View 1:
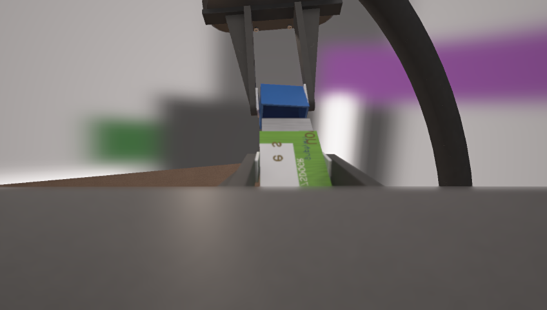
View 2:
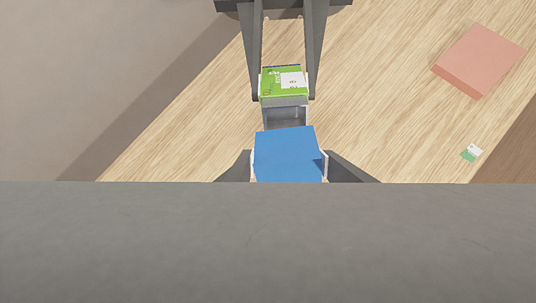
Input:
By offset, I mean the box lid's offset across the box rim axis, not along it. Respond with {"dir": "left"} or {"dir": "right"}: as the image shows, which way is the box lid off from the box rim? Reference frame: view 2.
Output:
{"dir": "left"}

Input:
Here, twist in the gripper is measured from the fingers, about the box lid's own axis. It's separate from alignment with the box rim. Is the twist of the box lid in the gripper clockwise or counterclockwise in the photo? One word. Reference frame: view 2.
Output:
counterclockwise

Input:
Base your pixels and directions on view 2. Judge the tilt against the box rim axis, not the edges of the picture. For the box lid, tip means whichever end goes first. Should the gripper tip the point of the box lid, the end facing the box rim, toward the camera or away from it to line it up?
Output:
Away from it

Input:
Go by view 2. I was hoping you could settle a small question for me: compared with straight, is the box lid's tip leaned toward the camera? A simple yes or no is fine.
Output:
Yes

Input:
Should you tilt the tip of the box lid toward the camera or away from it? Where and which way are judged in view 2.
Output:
away

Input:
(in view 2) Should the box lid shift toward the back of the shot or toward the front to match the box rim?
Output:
Toward the front

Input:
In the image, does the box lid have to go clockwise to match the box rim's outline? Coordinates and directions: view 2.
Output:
Yes.

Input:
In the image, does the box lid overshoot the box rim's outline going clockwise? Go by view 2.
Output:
No.
